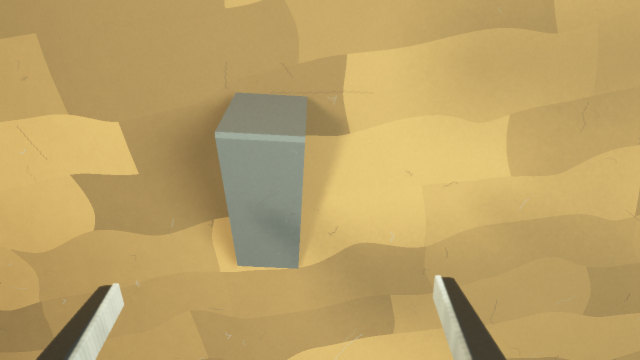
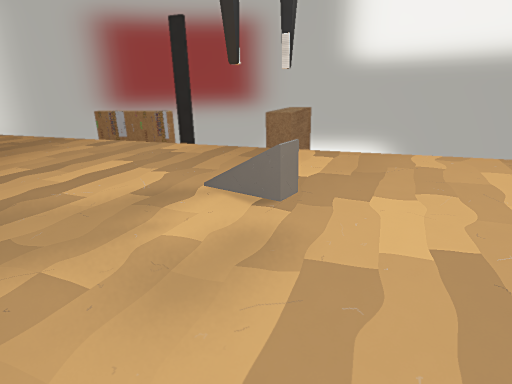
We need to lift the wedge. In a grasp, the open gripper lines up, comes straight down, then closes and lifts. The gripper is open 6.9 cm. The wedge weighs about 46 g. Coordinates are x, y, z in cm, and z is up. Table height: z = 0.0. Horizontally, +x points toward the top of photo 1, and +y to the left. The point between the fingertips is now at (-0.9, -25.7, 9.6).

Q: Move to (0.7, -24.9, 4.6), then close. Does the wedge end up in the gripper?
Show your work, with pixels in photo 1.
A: Open fingertips: (145, 143) and (375, 137)
Their height above the table: 4.6 cm
Way in: clear.
Between the pads: nothing. They close 0.3 cm short of it.
Answer: No

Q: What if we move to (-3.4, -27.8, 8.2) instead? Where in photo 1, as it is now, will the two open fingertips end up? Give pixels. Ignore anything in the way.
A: (234, 332) and (489, 326)

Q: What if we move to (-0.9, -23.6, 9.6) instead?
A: (28, 294) and (340, 286)
